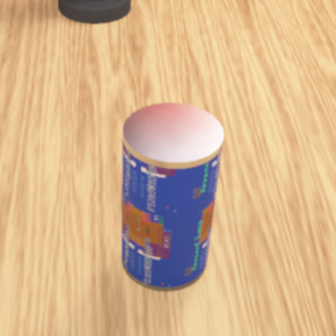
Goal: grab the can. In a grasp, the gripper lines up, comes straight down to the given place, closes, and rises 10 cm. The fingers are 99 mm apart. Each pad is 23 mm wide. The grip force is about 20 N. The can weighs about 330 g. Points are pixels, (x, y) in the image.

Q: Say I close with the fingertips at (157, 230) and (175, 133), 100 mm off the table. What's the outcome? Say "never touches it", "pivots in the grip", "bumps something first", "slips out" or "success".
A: bumps something first
